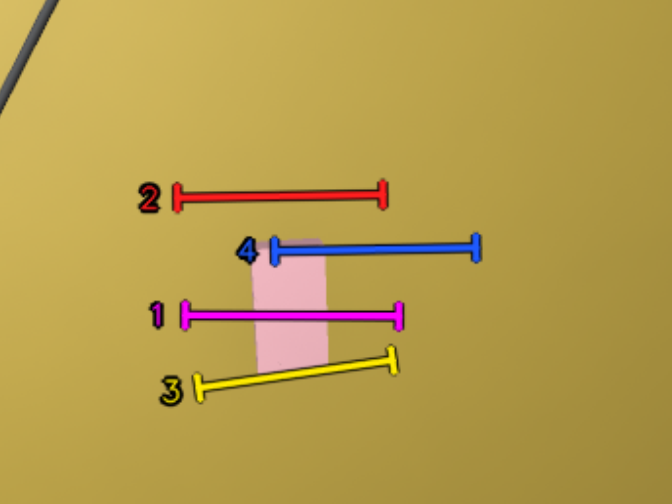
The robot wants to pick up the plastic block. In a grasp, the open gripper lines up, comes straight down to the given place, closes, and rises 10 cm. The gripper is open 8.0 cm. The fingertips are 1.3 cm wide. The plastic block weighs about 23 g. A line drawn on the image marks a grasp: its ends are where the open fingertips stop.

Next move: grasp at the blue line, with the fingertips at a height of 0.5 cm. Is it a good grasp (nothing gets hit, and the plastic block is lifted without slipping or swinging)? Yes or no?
No
